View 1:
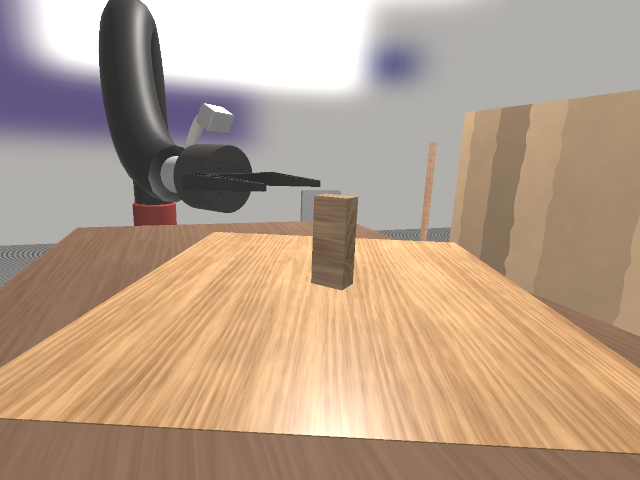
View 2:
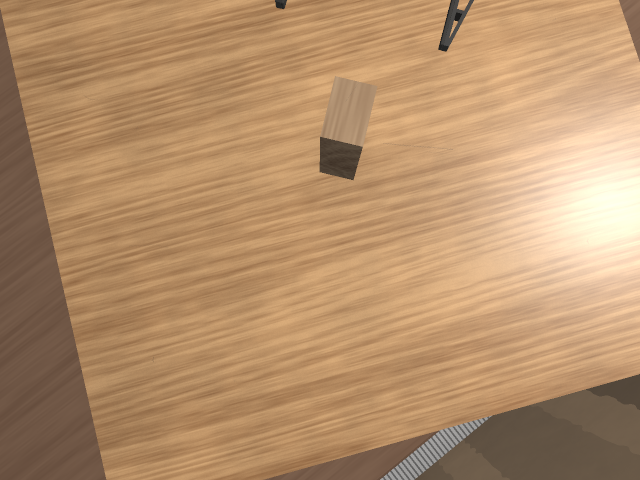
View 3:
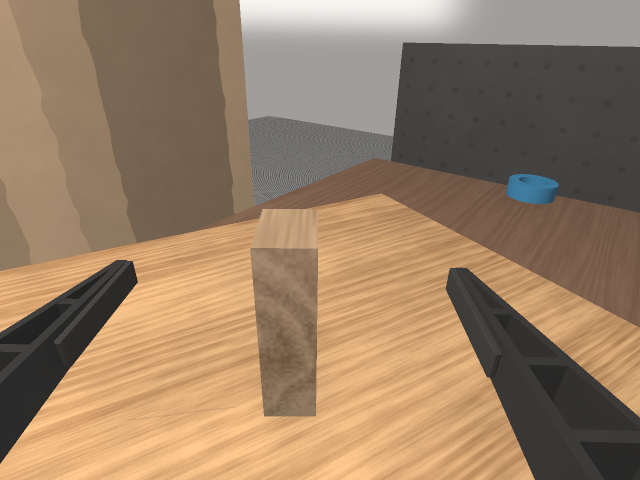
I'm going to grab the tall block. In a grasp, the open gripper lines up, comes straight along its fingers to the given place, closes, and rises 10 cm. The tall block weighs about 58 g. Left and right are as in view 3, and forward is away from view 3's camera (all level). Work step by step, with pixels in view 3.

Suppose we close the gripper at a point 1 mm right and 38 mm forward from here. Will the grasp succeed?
Open fingertips: [179, 219] and [420, 224]
Their height above the table: 104 mm
Way in: clear.
Between the pads: nothing. They close 4 mm to the side of it.
Answer: No
